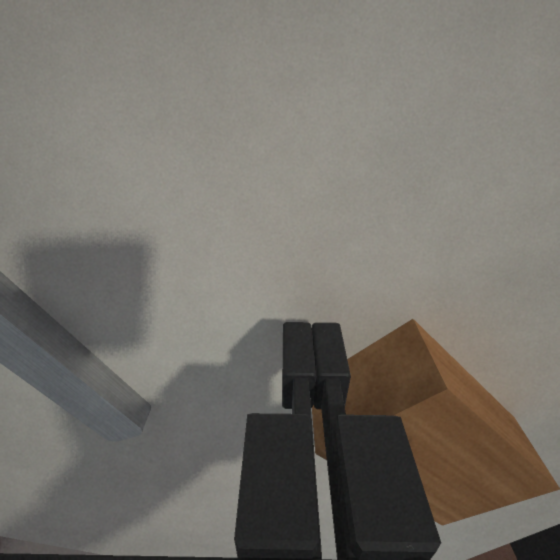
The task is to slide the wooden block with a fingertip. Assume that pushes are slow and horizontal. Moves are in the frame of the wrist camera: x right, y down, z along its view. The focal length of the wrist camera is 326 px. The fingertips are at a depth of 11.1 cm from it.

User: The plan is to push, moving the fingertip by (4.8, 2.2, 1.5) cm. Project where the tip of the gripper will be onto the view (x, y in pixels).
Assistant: (431, 390)

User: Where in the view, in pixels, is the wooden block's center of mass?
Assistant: (429, 433)

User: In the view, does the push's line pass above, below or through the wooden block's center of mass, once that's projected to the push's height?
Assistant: Above it

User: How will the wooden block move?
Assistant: It slides, and turns clockwise by about 20° (seen from above).

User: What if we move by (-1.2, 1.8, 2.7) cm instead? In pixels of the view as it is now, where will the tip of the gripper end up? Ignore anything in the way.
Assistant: (276, 371)

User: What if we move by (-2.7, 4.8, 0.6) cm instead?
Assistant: (234, 469)
